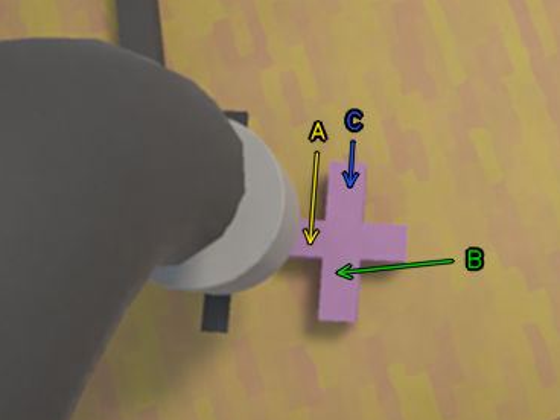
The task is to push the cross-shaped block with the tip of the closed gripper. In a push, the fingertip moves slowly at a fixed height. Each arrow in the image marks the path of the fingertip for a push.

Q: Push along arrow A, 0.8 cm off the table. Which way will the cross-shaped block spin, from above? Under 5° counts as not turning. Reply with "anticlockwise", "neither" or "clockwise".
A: anticlockwise
